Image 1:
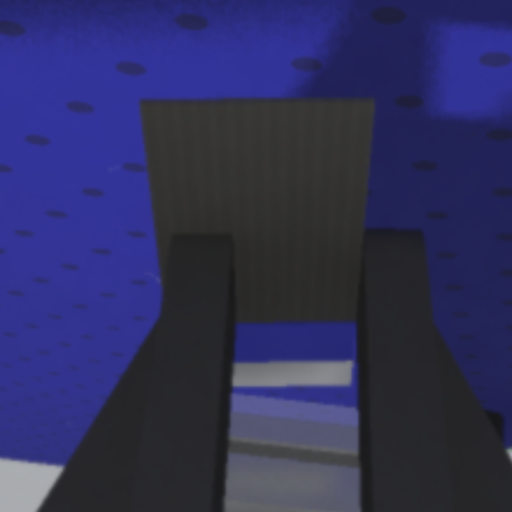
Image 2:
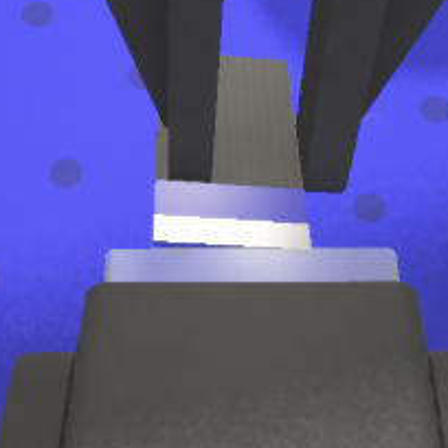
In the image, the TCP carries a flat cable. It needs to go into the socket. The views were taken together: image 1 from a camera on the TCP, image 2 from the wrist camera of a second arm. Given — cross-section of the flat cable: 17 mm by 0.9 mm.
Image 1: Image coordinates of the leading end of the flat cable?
(262, 382)

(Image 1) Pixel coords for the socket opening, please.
(275, 450)

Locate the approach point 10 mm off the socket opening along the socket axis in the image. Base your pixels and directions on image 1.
(280, 396)

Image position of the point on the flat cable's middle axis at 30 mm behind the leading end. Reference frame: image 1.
(258, 166)

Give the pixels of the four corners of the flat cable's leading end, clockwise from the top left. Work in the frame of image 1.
(173, 379), (349, 377), (350, 384), (173, 387)

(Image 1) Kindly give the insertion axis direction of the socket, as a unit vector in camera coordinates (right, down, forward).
[-0.06, 0.69, 0.72]

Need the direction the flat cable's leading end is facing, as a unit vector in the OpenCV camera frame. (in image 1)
[-0.02, 0.70, 0.72]

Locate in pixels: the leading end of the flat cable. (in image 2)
(233, 247)

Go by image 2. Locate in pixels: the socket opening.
(251, 290)

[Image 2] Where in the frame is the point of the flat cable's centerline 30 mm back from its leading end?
(224, 86)

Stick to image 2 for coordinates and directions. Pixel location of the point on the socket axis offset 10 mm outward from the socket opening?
(251, 224)

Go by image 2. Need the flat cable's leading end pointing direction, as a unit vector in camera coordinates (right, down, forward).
[0.05, 0.73, -0.68]

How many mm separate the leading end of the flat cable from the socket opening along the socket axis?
8.7 mm

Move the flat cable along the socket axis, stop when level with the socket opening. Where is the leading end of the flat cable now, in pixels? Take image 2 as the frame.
(232, 305)

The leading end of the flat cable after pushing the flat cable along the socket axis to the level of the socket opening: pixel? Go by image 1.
(259, 428)

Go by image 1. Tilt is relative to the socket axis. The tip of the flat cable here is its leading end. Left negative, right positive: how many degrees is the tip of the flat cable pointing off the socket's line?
2.5°

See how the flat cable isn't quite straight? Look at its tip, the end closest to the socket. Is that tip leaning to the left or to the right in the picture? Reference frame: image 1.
Right

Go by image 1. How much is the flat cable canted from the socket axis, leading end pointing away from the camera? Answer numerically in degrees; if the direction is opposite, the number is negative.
-0.1

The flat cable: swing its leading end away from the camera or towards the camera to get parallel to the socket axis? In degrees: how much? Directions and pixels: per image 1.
Away, 0.1°

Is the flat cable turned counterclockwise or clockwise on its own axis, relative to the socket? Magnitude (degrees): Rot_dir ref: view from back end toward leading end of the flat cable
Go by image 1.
Counterclockwise, 7.1°

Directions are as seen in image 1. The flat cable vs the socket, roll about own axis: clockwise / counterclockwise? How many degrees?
Counterclockwise, 7.1°

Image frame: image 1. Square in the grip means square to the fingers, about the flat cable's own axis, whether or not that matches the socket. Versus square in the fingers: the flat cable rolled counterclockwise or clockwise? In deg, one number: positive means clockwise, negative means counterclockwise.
-2.5

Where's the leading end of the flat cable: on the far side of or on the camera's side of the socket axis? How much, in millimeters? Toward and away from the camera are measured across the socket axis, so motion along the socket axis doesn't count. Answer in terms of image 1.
Far side, 2.3 mm

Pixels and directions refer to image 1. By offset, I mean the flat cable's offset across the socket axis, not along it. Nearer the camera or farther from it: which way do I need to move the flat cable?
Nearer the camera.

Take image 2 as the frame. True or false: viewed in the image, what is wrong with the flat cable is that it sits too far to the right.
False
